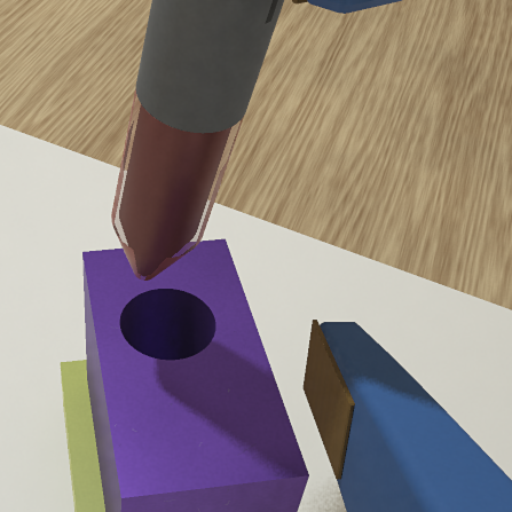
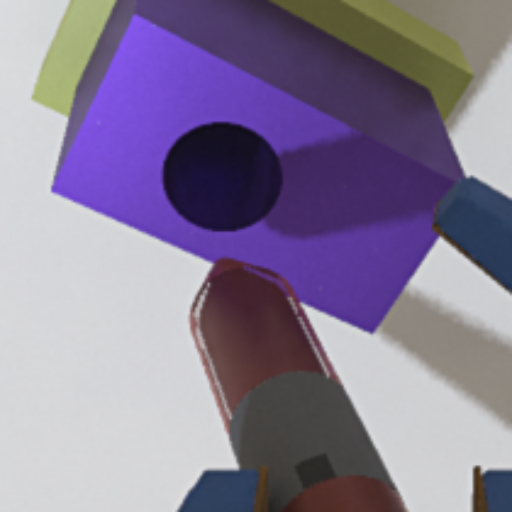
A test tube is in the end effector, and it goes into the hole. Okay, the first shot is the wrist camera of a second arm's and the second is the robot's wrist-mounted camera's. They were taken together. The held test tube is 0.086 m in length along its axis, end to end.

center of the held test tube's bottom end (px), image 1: (144,271)
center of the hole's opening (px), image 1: (167,322)
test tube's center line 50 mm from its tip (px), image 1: (203,52)
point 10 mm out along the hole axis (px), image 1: (170,288)
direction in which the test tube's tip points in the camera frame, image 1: [-0.13, 0.60, 0.79]
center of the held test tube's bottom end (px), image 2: (224,268)
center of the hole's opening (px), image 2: (222,178)
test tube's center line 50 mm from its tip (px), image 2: (306,458)
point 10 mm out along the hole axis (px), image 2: (223,205)
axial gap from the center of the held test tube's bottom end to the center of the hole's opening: 18.4 mm
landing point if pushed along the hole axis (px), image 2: (222,214)
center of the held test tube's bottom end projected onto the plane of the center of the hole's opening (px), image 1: (141,336)
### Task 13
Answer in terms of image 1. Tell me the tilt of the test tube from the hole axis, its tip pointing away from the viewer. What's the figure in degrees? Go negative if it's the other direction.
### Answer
8
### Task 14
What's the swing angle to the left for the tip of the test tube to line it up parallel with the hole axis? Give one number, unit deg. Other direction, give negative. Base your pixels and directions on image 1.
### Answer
-8
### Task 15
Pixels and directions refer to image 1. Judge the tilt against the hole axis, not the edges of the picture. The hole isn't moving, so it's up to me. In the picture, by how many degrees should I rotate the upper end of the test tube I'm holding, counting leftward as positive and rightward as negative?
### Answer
8°
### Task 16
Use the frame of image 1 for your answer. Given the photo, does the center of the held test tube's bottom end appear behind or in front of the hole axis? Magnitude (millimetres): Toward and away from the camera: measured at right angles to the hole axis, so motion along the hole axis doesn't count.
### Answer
in front, 4.2 mm
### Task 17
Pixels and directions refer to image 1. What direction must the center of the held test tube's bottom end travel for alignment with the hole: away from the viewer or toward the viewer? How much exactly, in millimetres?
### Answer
away, 4.2 mm
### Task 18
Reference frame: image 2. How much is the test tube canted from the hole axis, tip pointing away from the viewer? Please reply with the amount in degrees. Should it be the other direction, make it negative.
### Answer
1
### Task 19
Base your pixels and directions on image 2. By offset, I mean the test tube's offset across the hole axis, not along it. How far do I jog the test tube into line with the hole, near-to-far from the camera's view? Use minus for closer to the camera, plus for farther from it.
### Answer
-6.6 mm
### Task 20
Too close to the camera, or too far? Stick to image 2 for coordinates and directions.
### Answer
Too far.
